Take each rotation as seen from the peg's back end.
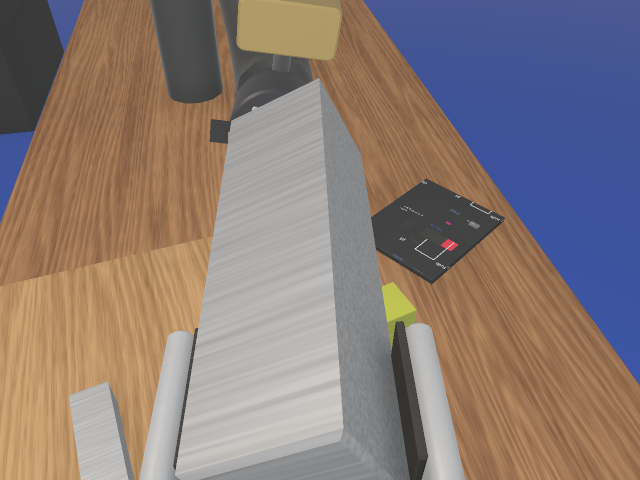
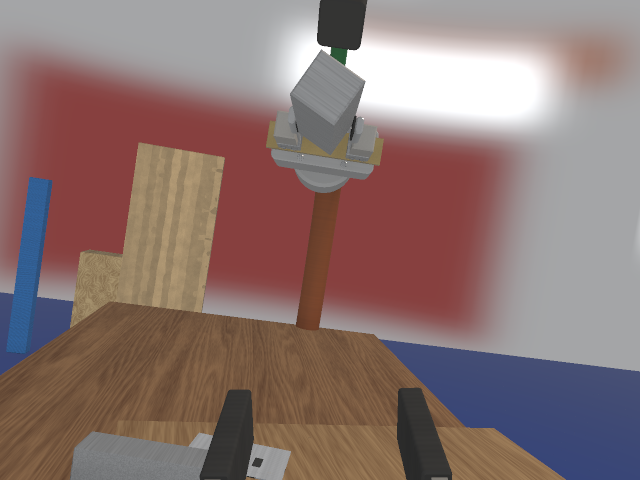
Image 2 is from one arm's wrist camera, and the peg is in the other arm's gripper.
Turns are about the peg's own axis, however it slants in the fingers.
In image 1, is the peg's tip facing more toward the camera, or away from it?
away

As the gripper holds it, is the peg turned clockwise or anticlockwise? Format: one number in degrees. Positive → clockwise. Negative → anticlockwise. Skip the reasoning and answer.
-26
